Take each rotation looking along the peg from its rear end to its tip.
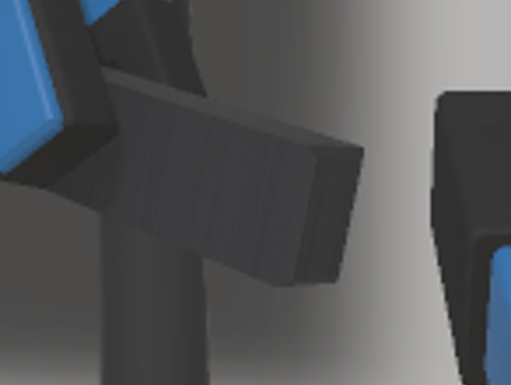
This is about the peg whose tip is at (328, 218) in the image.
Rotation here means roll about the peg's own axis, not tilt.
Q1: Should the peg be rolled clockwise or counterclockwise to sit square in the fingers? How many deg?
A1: 8° counterclockwise
